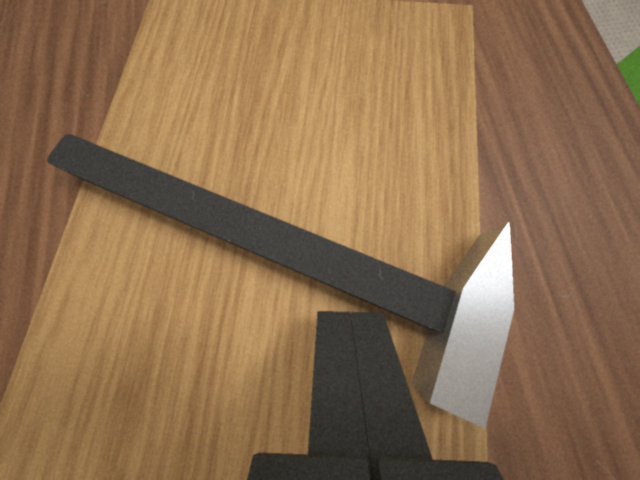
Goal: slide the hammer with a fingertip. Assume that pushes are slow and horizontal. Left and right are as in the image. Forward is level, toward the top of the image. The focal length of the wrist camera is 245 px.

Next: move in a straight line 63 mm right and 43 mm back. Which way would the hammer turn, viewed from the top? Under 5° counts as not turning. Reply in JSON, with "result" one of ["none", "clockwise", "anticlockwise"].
{"result": "anticlockwise"}
